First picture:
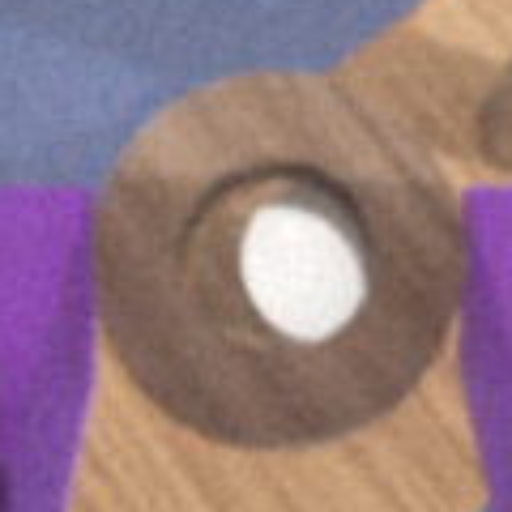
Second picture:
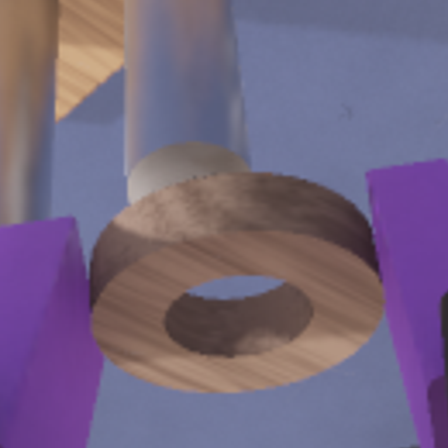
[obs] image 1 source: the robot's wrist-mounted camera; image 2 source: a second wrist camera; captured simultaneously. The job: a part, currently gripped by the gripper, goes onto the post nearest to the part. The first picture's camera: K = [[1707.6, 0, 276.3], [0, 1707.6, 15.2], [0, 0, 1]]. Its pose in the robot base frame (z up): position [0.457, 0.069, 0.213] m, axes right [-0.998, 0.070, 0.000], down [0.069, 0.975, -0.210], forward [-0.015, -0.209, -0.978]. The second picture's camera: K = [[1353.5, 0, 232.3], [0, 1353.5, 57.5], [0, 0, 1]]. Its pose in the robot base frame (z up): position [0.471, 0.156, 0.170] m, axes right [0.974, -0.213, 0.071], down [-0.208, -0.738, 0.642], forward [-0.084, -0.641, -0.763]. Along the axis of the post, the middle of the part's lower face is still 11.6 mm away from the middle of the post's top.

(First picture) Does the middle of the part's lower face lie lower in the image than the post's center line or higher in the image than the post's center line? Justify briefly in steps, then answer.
Leading end at (276,268), post at (322,259)
Gap along the axis ≈ 11.6 mm
Pushed straight on, it lands at (276,277)
Its miss has a component of 18.6 px toward the bottom of the picture
Scale that way ≈ 12.42 px/mm
Offset = 18.6 / 12.42 = 1.5 mm
So: lower
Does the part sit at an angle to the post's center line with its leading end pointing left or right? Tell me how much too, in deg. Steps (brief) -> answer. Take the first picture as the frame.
Leading end at (276,268)
10 mm back along its center line: (277,241)
If it were straight, that would be at (276,259)
The difference has a component of 0.6 px right
At about 14.51 px/mm, that's 0.6 / 14.51 = 0.0 mm
Its rear end leans asin(0.0 / 10) = 0° that way
So: 0°
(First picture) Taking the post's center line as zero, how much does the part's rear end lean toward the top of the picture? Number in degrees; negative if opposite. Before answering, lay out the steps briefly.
Leading end at (276,268)
10 mm back along its center line: (277,241)
If it were straight, that would be at (276,259)
The difference has a component of 17.5 px toward the top of the picture
At about 14.61 px/mm, that's 17.5 / 14.61 = 1.2 mm
Its rear end leans asin(1.2 / 10) = 7° that way, so its leading end points toward the bottom of the picture
So: 7
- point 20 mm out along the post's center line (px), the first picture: (330,239)
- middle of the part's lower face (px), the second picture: (232,258)
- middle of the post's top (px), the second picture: (190,187)
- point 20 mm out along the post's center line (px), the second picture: (201,346)
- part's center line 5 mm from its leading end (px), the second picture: (237,304)
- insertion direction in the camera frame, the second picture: [-0.07, -0.64, 0.76]
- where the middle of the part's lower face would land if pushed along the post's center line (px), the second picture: (224,171)
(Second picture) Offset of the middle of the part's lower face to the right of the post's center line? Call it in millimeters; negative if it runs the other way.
3.6
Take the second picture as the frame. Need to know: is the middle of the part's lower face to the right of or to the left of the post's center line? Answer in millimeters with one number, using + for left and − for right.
-3.6
